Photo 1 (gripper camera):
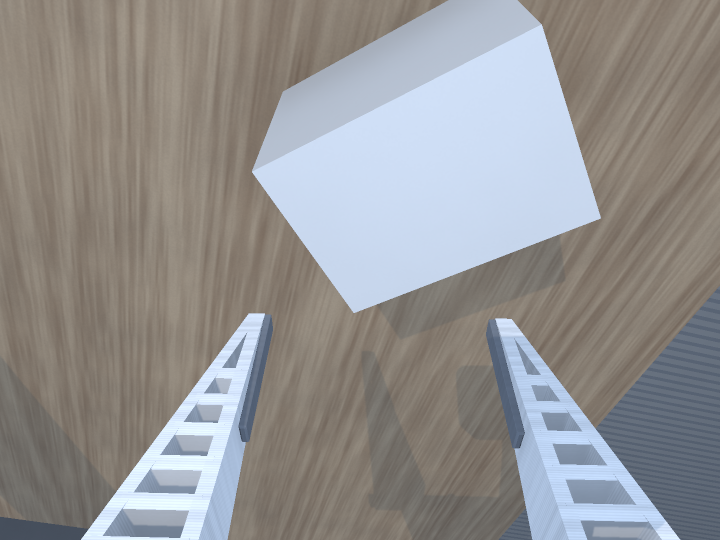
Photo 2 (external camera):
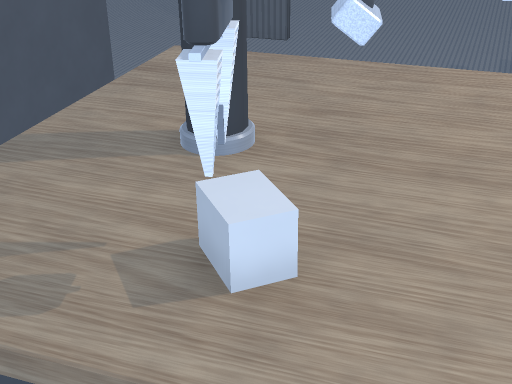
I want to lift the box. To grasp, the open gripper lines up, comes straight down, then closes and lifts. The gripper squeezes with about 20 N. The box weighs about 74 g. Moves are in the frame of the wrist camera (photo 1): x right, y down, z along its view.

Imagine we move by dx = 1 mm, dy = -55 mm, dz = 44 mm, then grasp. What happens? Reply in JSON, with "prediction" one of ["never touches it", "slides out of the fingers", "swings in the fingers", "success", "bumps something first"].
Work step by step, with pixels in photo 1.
Open fingertips: (296, 152) and (461, 155)
Their height above the table: 21 mm
Way in: a finger hits the box at (486, 212).
Answer: {"prediction": "bumps something first"}

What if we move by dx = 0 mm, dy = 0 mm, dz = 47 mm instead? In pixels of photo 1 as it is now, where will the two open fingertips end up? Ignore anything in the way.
(293, 308) and (455, 312)
